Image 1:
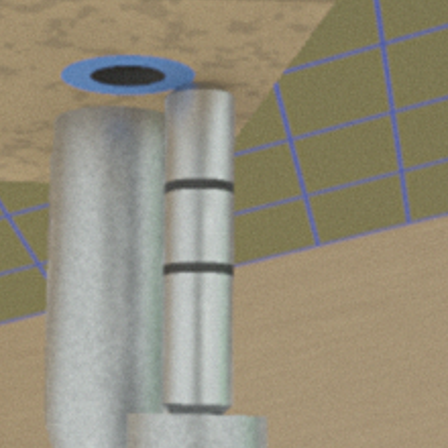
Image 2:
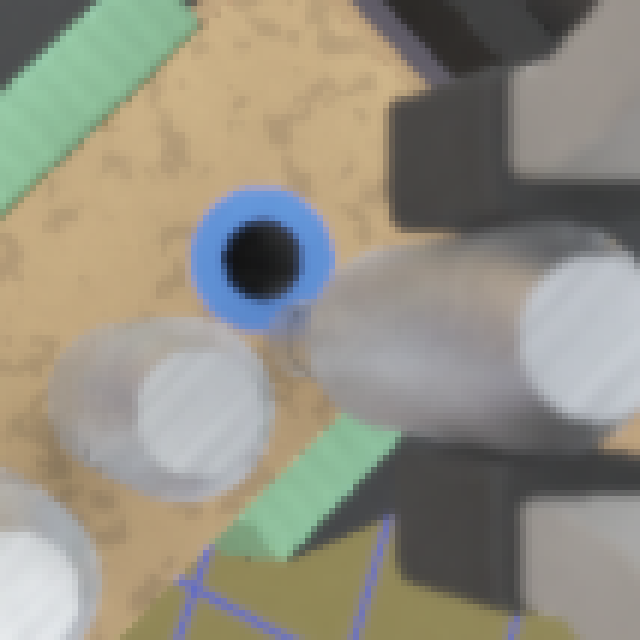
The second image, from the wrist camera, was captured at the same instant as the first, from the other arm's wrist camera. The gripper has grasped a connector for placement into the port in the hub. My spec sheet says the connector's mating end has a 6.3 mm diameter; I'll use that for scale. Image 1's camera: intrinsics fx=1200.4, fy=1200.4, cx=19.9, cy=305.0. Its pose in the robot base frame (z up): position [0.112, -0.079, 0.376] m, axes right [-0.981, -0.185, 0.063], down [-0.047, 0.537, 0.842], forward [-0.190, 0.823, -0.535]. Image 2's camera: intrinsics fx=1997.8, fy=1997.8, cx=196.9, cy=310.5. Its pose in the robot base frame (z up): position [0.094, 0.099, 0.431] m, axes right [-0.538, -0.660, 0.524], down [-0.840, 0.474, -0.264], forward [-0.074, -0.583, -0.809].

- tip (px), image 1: (200, 88)
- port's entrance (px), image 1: (127, 75)
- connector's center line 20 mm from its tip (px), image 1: (197, 304)
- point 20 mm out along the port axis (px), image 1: (123, 295)
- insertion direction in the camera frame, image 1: [0.03, -0.99, 0.10]
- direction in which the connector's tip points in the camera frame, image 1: [0.02, -0.99, 0.10]
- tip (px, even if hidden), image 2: (301, 338)
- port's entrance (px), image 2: (262, 260)
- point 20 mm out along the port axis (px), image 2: (317, 247)
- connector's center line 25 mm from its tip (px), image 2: (378, 338)
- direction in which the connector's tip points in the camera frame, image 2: [-0.17, 0.01, 0.99]
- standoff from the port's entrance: 0.4 mm
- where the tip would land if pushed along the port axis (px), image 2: (300, 338)
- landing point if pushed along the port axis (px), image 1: (200, 84)

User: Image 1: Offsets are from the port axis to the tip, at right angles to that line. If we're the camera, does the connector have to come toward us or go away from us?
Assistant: toward us

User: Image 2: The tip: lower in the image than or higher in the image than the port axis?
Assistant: lower

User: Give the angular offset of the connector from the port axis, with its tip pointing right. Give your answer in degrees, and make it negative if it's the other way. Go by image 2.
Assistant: 0.1
